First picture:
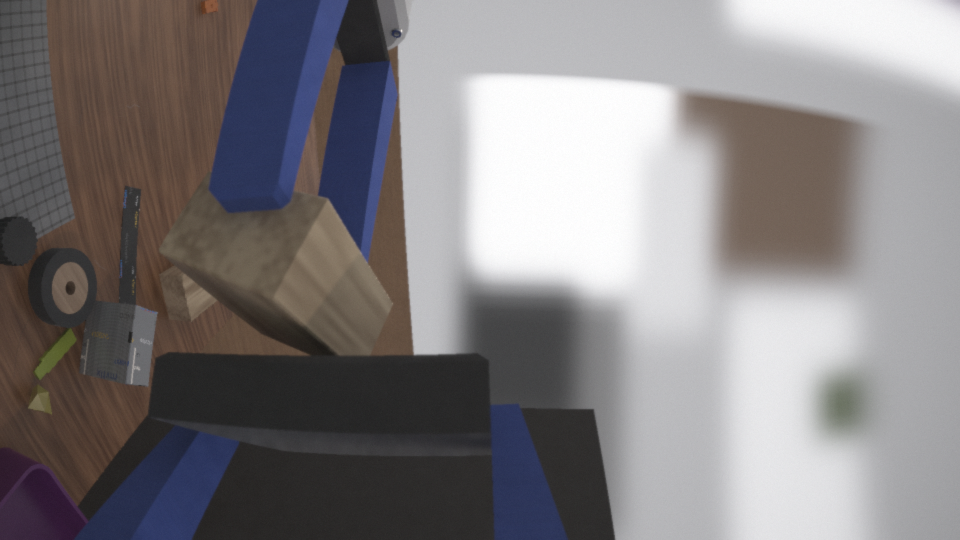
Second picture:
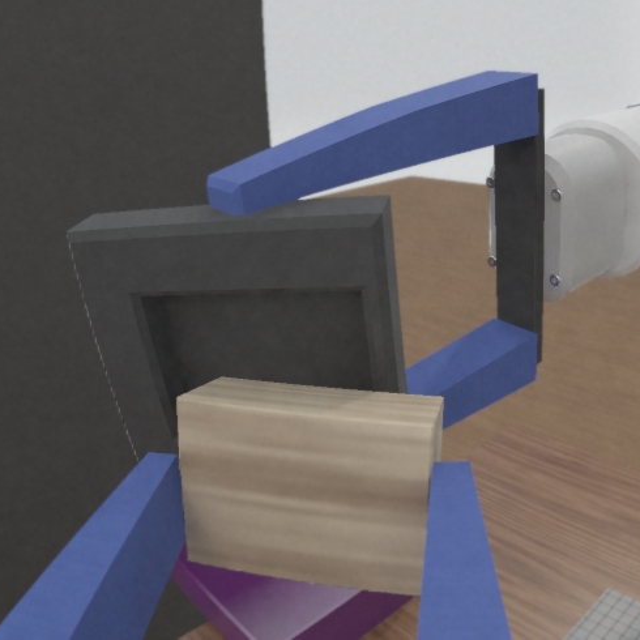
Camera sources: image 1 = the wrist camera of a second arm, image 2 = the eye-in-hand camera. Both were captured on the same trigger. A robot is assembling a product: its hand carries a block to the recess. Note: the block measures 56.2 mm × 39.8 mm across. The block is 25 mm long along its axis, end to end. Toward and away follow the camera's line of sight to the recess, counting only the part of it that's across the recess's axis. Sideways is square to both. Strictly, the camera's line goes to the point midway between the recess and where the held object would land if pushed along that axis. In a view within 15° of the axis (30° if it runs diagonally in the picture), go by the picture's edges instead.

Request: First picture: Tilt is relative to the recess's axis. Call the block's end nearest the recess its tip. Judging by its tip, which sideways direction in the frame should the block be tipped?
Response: Right
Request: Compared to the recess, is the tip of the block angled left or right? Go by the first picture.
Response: Left.
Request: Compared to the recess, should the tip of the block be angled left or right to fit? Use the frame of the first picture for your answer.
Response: Right.
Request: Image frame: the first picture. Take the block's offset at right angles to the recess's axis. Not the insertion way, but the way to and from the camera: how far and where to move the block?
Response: 10.5 mm farther from the camera
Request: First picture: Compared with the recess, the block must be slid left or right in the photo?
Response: Right
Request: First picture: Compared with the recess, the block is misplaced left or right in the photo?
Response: Left
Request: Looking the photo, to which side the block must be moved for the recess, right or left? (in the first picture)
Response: Right
